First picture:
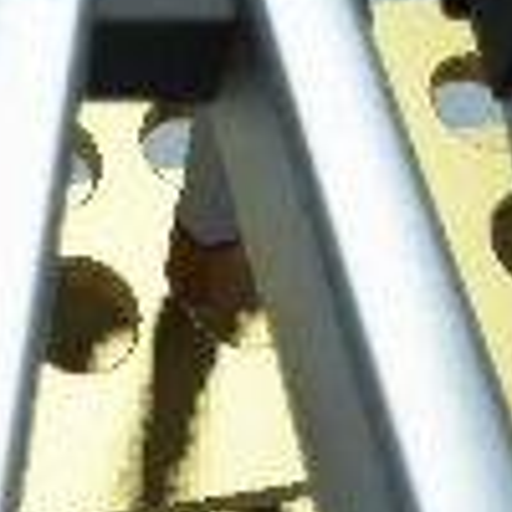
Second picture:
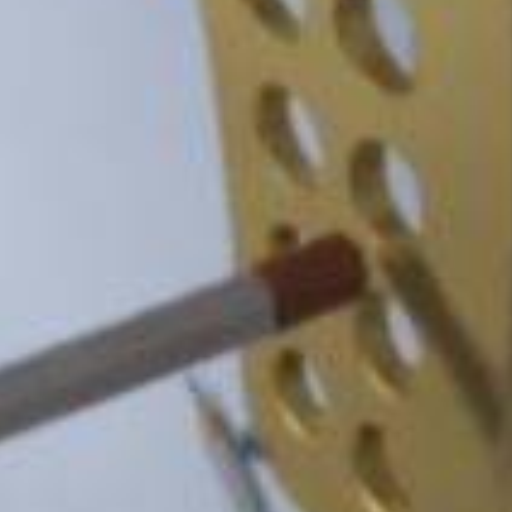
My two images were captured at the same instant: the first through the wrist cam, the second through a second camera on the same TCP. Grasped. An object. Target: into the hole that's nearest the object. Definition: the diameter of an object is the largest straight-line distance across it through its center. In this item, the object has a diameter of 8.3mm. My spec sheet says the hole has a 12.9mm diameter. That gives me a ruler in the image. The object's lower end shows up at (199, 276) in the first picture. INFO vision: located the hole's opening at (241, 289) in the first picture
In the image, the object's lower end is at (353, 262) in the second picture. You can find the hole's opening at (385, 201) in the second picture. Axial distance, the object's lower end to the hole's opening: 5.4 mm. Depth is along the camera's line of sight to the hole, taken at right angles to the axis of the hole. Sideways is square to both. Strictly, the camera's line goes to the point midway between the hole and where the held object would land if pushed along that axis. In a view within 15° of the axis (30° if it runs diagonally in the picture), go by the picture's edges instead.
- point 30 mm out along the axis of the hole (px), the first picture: (283, 158)
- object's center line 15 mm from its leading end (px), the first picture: (213, 205)
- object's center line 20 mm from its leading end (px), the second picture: (213, 319)
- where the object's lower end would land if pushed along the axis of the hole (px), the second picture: (387, 247)
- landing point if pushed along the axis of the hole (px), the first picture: (193, 298)

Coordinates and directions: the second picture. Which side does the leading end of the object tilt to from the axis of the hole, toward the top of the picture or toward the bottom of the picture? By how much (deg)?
1 deg down

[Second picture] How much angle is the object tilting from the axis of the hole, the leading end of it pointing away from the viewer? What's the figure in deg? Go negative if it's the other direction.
-3

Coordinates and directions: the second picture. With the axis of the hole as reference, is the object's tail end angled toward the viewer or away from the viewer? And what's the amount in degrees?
3 deg away

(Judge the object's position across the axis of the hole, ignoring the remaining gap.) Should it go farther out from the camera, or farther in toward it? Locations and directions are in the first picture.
Farther out from the camera, 3 mm.
